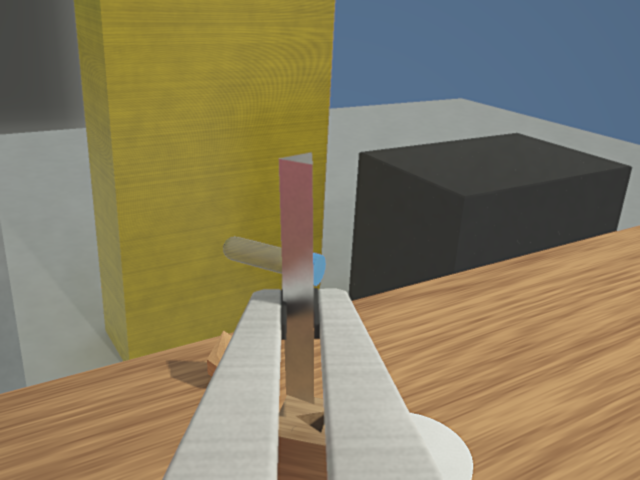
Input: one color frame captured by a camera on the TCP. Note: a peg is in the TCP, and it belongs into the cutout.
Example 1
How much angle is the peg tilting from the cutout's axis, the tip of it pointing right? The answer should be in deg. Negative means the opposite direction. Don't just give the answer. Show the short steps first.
Tip at (304, 394)
50 mm back along its center line: (301, 208)
If it were straight, that would be at (313, 205)
The difference has a component of 11.2 px left
At about 4.6 px/mm, that's 11.2 / 4.6 = 2.4 mm
Its tail end leans asin(2.4 / 50) = 3° that way, so its tip points right
=> +3
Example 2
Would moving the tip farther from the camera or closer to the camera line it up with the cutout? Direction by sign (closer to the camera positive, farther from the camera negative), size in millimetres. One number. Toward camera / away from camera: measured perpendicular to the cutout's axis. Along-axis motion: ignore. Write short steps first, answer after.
Tip at (304, 394), cutout at (314, 419)
Gap along the axis ≈ 5.9 mm
Pushed straight in, it lands at (303, 413)
Its miss has a component of 5.1 px farther from the camera
Scale that way ≈ 2.56 px/mm
Offset = 5.1 / 2.56 = 2.0 mm
=> +2.0
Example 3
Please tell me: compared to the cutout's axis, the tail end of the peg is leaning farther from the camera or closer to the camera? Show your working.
Tip at (304, 394)
50 mm back along its center line: (301, 208)
If it were straight, that would be at (313, 205)
The difference has a component of 3.0 px closer to the camera
At about 1.58 px/mm, that's 3.0 / 1.58 = 1.9 mm
Its tail end leans asin(1.9 / 50) = 2° that way, so its tip points farther from the camera
=> Closer
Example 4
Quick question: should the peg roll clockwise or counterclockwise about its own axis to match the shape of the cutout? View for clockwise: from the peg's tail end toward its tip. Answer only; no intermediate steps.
Clockwise
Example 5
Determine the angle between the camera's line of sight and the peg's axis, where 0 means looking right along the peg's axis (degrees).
51°
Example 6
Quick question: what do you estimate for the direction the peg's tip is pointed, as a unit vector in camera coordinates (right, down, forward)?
[0.00, 0.91, 0.42]
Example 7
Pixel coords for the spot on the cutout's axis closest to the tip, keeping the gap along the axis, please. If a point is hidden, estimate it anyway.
(316, 399)
